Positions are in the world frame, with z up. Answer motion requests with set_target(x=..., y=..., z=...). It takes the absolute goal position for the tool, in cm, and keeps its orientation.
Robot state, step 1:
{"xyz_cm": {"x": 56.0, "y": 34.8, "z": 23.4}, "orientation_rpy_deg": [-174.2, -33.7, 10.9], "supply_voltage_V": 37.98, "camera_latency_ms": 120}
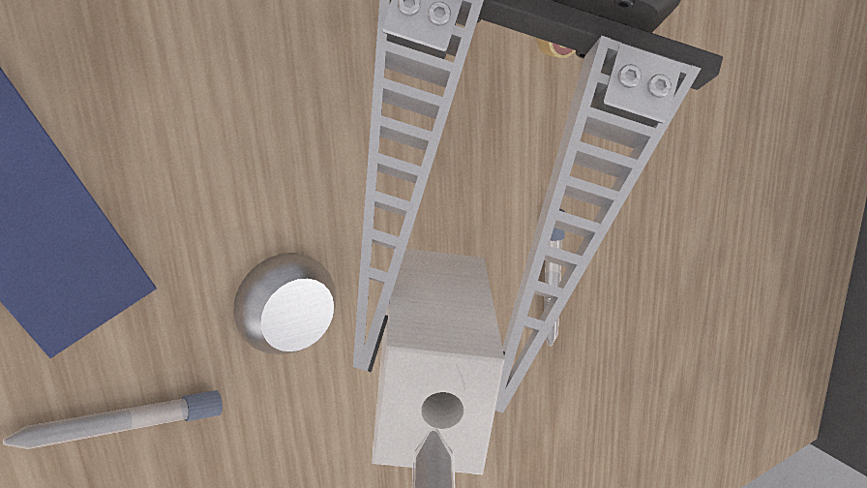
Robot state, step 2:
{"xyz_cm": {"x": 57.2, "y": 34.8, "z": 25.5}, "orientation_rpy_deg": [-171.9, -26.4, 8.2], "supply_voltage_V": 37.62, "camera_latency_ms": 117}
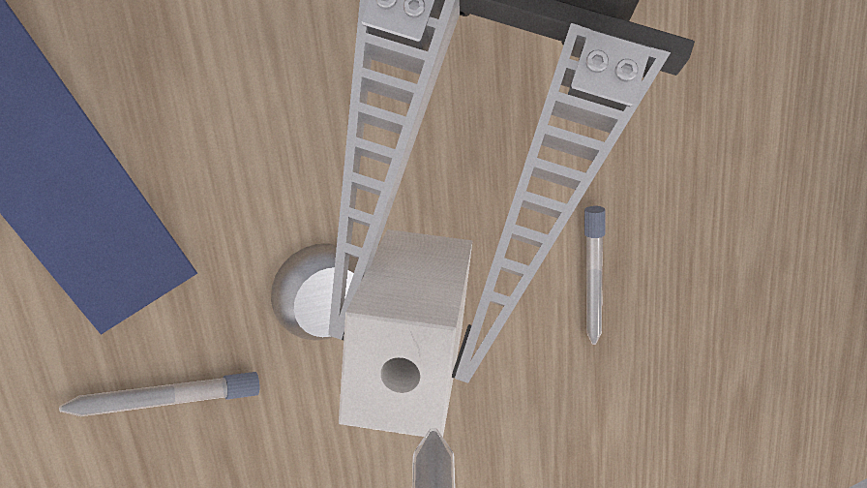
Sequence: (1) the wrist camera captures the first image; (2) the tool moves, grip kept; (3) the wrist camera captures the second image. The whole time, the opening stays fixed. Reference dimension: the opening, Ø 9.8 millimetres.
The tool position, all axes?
{"x": 57.2, "y": 34.8, "z": 25.5}

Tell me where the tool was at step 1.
{"x": 56.0, "y": 34.8, "z": 23.4}

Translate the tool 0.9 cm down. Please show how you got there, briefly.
Now at {"x": 57.2, "y": 34.8, "z": 25.5}
Move by {"x": 0.0, "y": 0.0, "z": -0.9}
x: 57.2 + 0.0 = 57.2
y: 34.8 + 0.0 = 34.8
z: 25.5 - 0.9 = 24.6
=> set_target(x=57.2, y=34.8, z=24.6)

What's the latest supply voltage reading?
37.62 V
